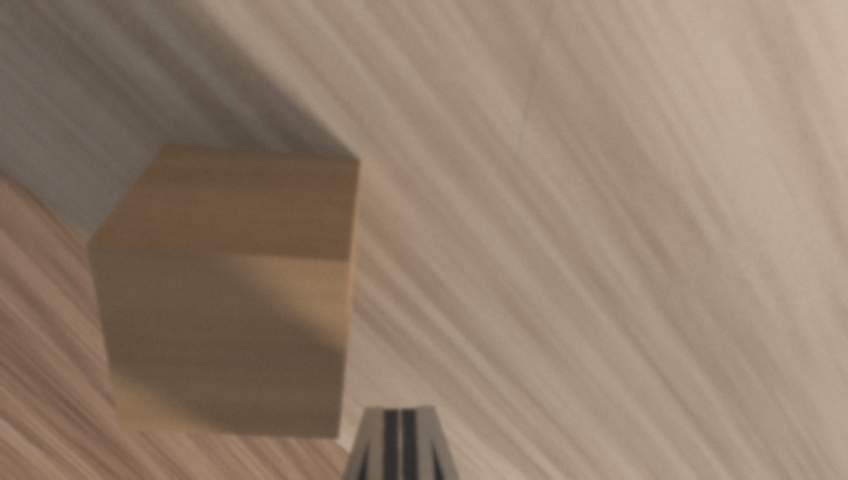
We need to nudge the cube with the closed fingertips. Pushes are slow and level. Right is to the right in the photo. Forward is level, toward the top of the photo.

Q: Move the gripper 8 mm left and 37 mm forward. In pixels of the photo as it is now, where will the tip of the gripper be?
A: (333, 249)

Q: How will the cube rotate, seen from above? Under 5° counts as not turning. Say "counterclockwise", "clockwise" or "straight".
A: counterclockwise

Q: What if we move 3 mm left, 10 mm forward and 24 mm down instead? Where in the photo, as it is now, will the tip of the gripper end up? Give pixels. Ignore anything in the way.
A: (381, 304)

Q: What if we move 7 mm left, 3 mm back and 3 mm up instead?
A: (358, 463)

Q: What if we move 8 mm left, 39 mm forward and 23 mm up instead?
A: (315, 345)
